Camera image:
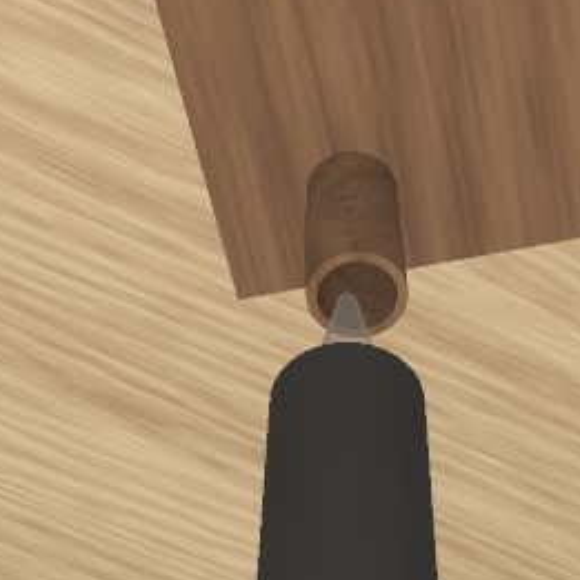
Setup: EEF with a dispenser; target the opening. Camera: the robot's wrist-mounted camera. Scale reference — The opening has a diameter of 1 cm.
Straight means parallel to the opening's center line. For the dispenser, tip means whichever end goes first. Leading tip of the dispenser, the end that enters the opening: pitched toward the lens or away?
Toward the lens
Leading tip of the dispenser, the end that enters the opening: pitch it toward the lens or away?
Away
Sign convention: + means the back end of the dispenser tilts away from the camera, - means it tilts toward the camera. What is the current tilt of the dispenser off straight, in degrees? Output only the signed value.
+2
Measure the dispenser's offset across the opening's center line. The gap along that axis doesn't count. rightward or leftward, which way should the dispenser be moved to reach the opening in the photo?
rightward
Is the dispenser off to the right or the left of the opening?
It's off to the left.
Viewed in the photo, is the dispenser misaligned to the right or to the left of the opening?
Left
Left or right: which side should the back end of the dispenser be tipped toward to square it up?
Right
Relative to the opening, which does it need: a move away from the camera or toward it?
away
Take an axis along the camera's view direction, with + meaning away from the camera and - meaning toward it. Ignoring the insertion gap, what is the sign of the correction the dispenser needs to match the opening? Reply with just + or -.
+
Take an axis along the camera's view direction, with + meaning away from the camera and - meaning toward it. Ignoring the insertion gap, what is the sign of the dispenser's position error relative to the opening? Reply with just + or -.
-
